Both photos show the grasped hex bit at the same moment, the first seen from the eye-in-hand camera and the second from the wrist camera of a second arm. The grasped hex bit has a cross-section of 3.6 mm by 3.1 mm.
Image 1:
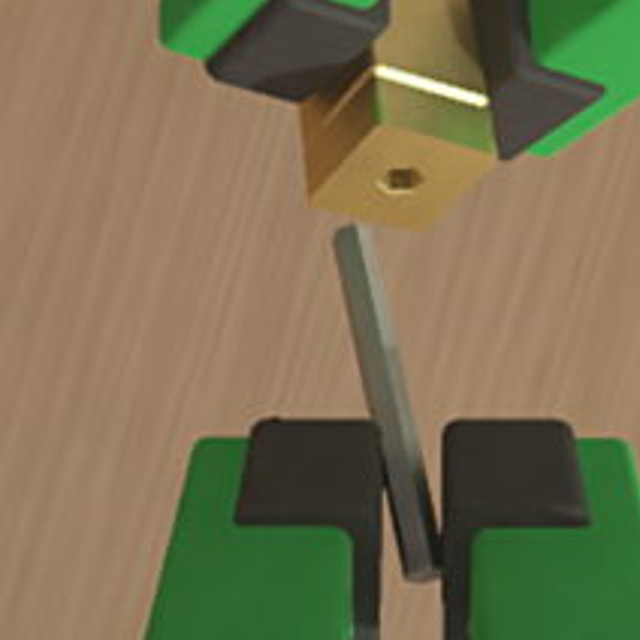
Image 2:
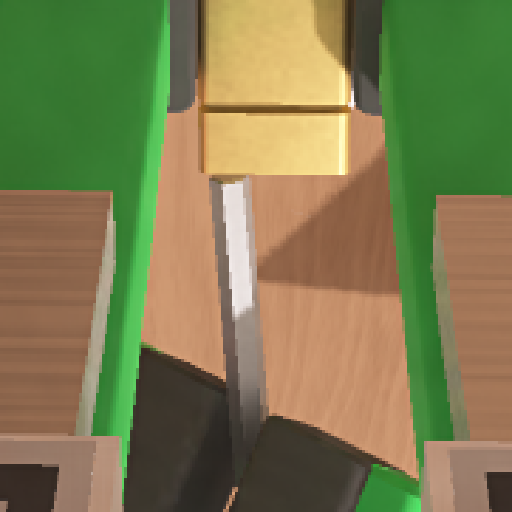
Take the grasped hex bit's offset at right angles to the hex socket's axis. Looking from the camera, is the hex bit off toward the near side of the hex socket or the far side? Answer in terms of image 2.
Far side
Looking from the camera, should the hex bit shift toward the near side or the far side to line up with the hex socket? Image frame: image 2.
Near side
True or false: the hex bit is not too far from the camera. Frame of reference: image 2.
False
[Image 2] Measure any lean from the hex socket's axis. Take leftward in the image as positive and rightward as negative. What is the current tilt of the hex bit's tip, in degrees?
4.6°
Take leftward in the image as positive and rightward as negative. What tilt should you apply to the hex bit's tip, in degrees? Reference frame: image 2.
-4.6°
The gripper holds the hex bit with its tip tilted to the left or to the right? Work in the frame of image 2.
The tip is tilted to the left.
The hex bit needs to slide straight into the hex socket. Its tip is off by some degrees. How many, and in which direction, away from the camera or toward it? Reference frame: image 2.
2.1 degrees, away from the camera.
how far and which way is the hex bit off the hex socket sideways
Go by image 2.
3.9 mm left
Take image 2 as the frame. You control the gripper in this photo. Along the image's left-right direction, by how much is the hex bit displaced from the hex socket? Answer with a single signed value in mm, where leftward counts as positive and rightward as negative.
+3.9 mm
